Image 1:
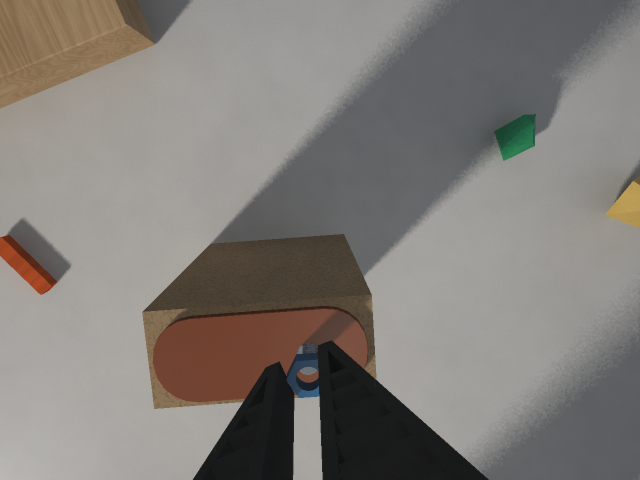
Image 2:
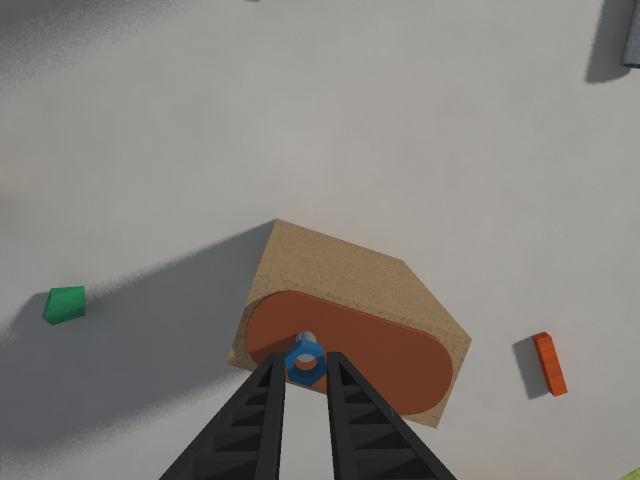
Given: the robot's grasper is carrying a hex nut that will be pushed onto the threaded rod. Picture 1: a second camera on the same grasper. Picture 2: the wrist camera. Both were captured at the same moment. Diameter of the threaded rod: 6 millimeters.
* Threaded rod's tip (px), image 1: [308, 364]
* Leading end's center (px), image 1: [308, 370]
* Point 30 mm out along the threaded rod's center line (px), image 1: [309, 418]
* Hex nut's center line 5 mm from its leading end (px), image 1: [308, 378]
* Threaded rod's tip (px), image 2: [305, 352]
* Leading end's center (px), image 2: [305, 358]
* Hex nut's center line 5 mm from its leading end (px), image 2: [305, 366]
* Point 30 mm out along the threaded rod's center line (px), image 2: [306, 403]
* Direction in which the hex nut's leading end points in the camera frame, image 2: [-0.03, -0.16, 0.99]
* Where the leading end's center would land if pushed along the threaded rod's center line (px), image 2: [305, 352]
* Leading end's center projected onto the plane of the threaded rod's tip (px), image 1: [308, 364]
